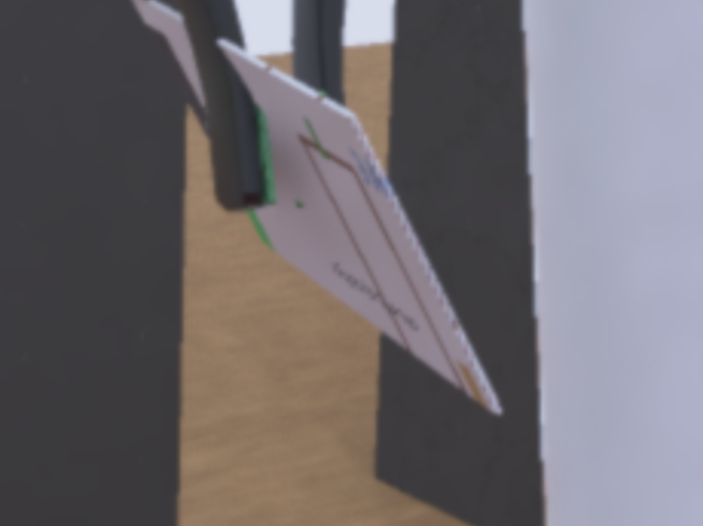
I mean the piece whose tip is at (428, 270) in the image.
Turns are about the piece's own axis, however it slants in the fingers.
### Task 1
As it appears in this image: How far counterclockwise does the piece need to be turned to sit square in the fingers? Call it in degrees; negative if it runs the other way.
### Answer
-30
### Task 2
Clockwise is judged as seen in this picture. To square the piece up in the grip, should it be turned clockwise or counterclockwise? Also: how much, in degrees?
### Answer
30° clockwise
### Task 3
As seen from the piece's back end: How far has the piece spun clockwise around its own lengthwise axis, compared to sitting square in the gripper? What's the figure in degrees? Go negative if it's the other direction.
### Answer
30
